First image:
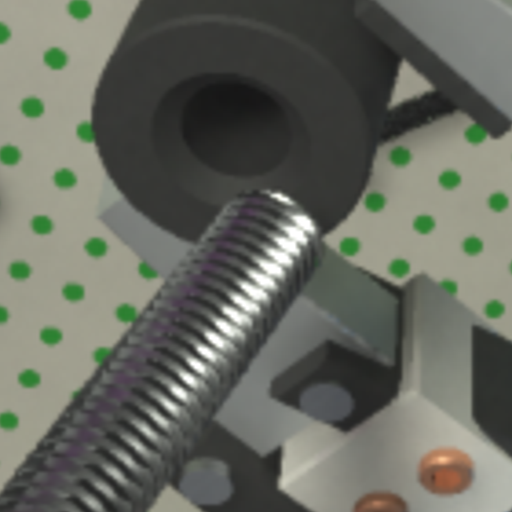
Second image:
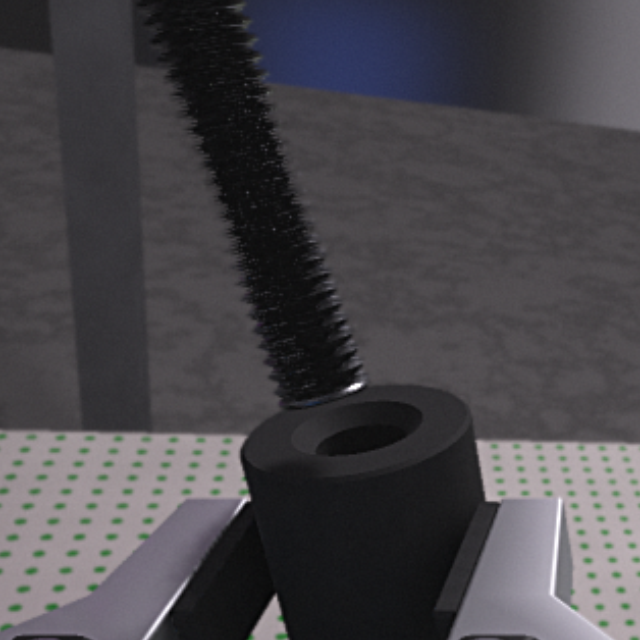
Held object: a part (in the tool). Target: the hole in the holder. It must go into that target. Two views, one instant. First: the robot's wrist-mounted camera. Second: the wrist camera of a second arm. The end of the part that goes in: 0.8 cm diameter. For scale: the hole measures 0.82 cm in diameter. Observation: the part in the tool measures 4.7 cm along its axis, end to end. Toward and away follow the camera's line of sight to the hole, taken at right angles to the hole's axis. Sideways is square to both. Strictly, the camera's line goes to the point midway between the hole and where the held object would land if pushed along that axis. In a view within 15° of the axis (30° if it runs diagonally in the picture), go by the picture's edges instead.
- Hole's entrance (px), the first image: [231, 142]
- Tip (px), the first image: [274, 233]
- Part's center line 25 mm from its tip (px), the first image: [112, 452]
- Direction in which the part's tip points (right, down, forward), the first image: [0.24, -0.59, 0.77]
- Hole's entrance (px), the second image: [358, 427]
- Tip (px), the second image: [326, 395]
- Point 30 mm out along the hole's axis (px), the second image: [289, 103]
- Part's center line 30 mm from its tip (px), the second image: [206, 44]
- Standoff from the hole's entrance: 5.8 mm
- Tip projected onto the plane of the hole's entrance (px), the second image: [339, 454]
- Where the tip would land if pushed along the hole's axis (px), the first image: [289, 189]
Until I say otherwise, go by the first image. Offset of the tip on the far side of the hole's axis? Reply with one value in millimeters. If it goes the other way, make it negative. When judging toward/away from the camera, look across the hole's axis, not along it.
+2.2
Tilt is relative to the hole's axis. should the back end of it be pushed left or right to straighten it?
right
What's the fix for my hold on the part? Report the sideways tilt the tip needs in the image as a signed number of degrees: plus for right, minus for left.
-12°
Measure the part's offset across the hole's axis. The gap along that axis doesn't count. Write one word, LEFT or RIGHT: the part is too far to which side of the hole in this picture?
RIGHT
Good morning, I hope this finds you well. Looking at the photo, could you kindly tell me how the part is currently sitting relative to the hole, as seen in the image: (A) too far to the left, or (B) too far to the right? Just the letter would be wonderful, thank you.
B
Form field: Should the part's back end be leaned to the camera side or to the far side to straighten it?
The back end should be leaned 6° to the camera side.
